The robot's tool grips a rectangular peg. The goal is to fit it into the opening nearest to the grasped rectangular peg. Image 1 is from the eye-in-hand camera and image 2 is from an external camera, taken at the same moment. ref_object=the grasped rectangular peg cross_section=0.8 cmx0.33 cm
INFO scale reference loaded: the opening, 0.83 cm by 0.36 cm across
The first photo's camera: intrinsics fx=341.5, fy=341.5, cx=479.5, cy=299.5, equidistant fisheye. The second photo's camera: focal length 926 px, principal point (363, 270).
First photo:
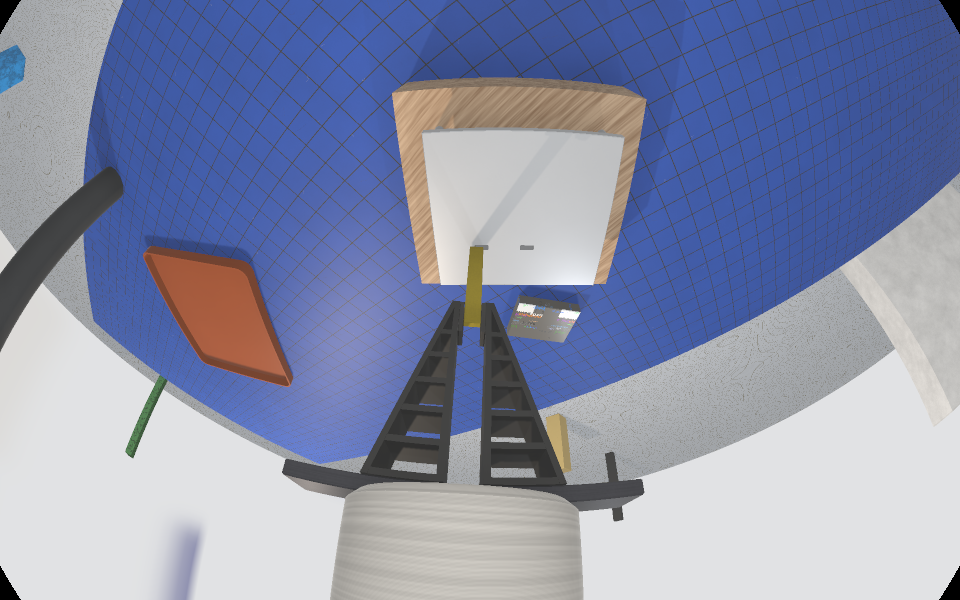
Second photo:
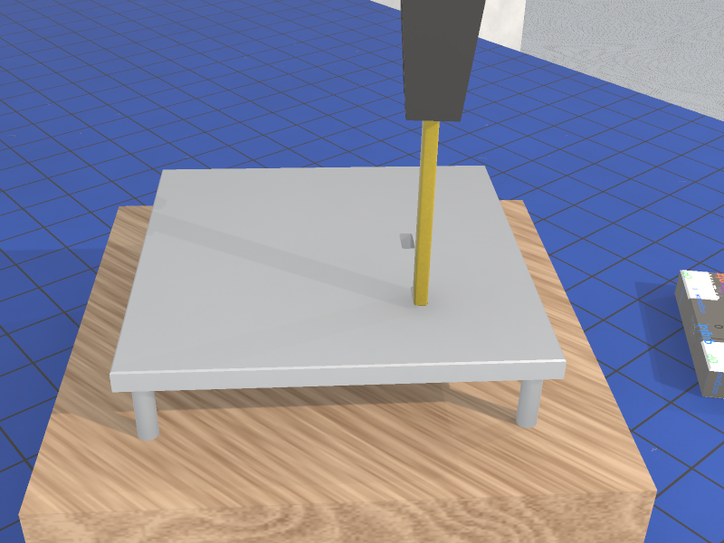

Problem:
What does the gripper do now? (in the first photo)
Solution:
Roll the rectangular peg 4.7° anticlockwise, as seen from its tail end. Move the rectangular peg 2.8 mm to the right. Then slide it straight in.
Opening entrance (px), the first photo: (481, 247)
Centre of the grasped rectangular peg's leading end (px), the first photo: (476, 248)
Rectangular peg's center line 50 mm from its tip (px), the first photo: (472, 310)
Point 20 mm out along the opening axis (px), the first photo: (480, 268)
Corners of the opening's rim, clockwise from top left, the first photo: (474, 245), (488, 245), (488, 250), (474, 250)
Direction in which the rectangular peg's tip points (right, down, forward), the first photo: [0.03, -0.70, 0.71]
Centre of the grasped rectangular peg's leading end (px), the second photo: (419, 297)
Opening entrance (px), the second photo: (419, 295)
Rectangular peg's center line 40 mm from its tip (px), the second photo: (429, 146)
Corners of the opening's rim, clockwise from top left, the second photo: (409, 286), (424, 286), (428, 304), (413, 305)
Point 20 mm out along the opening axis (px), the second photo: (423, 224)
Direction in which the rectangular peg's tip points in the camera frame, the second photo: [-0.02, 0.85, 0.53]
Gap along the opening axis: 1.4 mm
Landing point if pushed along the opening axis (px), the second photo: (419, 301)
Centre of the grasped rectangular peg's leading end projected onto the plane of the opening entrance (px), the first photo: (476, 247)

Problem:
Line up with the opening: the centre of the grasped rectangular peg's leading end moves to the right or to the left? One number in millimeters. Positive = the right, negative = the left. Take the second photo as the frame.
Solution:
-0.3
